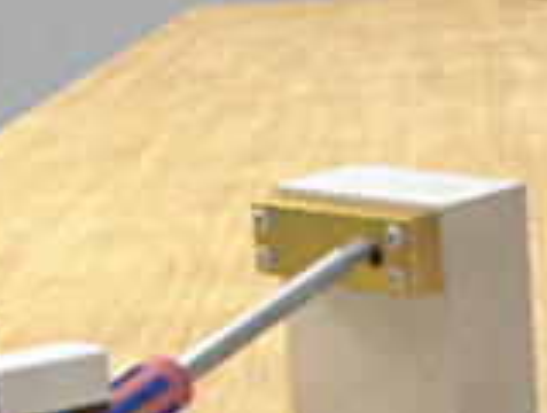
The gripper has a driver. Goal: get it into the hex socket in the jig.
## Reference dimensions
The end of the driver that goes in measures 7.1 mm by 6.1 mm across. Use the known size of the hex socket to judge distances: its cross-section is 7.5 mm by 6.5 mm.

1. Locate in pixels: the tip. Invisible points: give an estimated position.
(361, 248)
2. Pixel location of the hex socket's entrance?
(374, 257)
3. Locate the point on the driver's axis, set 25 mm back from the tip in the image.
(310, 284)
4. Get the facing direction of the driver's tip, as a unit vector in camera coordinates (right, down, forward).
[0.43, -0.38, 0.82]
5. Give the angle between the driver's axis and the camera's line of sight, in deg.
41°
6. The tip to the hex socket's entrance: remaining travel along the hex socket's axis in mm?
3.1 mm
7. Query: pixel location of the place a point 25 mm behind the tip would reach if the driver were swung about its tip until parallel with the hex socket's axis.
(294, 267)
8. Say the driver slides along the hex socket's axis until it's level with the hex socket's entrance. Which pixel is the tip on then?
(369, 246)
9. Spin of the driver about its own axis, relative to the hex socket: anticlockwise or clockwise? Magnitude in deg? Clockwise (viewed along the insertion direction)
Can't tell exactly from this view: somewhere between 3° clockwise and 43° anticlockwise. A closer look or another angle would help.
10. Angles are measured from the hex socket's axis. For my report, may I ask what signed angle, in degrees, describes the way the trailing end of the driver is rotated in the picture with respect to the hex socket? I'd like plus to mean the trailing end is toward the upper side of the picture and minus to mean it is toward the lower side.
-12°
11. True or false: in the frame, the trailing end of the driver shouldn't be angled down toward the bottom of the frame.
True
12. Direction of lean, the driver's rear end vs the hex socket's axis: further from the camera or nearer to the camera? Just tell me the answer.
nearer
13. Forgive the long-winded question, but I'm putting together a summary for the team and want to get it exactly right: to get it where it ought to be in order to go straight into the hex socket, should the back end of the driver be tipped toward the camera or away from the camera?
Away
